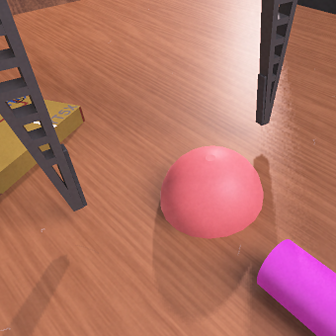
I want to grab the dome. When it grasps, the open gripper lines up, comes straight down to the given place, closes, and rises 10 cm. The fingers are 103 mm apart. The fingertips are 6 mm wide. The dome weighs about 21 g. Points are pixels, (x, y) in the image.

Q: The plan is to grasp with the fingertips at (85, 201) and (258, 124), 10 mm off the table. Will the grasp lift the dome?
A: No
